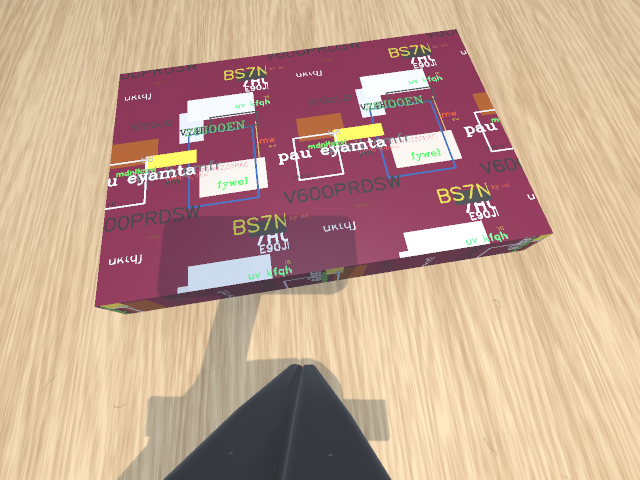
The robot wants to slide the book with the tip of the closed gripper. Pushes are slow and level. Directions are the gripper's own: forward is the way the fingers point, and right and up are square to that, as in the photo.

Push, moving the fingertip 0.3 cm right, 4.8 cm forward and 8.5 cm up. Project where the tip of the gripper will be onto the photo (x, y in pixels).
(314, 162)

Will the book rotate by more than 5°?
No
